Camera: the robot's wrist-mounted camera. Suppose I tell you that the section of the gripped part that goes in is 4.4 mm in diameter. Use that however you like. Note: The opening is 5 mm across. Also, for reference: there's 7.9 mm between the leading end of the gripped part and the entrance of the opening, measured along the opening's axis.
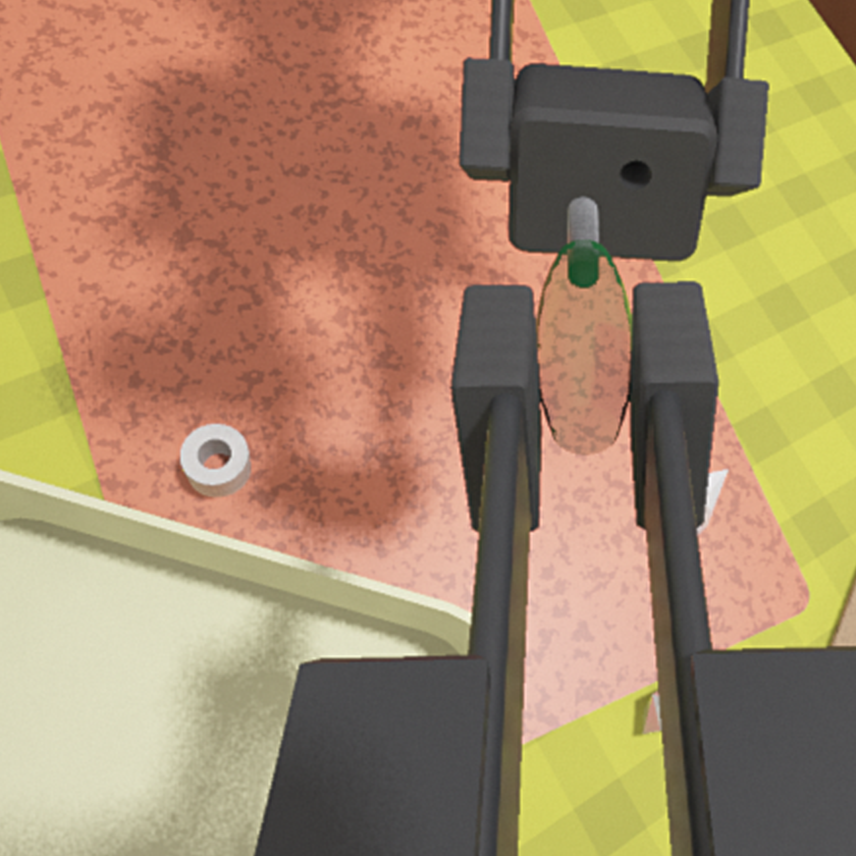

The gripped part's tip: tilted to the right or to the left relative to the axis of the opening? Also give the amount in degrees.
0°
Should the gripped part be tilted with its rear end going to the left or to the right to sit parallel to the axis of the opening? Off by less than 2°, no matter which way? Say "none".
none
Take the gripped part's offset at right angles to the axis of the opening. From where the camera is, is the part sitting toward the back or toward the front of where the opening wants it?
back
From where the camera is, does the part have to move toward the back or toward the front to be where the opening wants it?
front
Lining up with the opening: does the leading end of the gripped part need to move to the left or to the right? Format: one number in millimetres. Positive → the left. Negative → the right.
-8.3
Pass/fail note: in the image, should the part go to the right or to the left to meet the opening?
To the right
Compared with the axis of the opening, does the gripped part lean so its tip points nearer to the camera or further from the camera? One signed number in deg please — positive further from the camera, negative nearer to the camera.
1
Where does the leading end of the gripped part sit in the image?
(582, 210)
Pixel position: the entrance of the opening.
(635, 175)
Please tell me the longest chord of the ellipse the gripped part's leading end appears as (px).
30 px
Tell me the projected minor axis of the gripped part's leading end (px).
26 px
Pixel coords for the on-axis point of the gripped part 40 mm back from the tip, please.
(584, 382)
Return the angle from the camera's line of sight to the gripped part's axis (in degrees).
29°
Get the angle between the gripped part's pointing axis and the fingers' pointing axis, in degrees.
2°
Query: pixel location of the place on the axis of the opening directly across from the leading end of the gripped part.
(638, 201)
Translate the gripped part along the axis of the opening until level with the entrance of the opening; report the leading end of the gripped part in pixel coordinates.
(582, 183)
